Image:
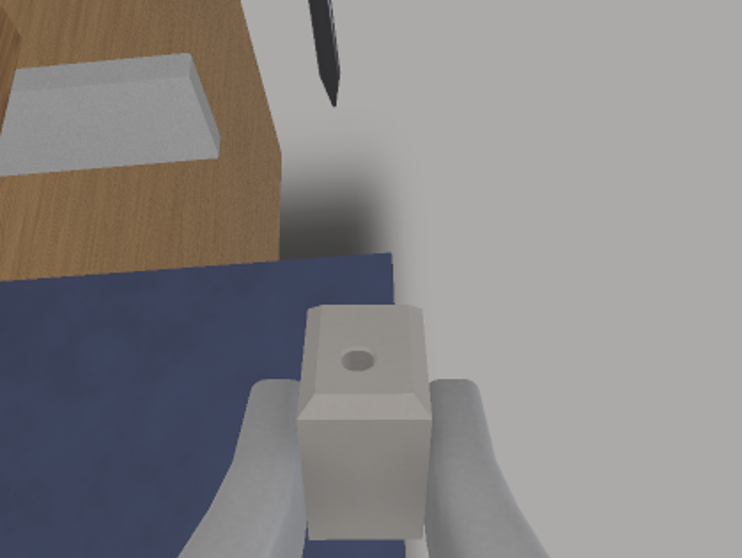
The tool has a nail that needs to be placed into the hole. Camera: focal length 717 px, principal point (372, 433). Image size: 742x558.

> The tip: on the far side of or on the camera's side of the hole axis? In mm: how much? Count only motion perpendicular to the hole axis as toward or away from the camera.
Far side, 46.5 mm
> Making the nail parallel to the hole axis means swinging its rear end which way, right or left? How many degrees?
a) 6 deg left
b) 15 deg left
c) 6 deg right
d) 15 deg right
c
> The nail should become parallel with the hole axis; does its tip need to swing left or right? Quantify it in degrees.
Left, 6 deg
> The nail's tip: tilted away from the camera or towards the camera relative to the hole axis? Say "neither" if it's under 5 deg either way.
neither
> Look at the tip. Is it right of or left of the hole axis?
Left
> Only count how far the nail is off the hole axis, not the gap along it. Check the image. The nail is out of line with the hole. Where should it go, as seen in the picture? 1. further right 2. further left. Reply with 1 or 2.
1
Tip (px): (334, 106)
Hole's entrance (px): (357, 358)
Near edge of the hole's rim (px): (358, 369)
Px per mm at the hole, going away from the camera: 5.2
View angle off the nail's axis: 70 deg
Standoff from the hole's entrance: 12.2 mm
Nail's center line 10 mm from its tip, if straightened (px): (331, 35)
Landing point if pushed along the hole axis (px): (337, 182)
